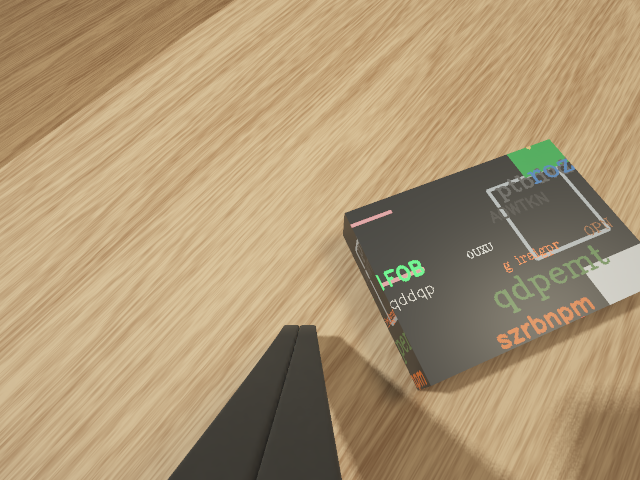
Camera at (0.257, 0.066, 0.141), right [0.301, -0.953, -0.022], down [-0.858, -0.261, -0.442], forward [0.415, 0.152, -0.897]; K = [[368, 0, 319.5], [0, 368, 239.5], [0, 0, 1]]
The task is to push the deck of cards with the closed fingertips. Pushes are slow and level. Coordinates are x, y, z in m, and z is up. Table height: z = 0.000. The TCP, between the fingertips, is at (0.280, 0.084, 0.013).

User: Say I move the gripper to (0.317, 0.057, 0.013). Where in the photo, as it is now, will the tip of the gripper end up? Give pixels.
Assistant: (399, 259)

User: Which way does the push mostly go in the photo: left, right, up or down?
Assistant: right

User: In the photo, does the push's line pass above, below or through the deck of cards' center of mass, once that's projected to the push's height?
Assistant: Above it

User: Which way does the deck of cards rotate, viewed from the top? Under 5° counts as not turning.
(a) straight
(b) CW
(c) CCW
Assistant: b
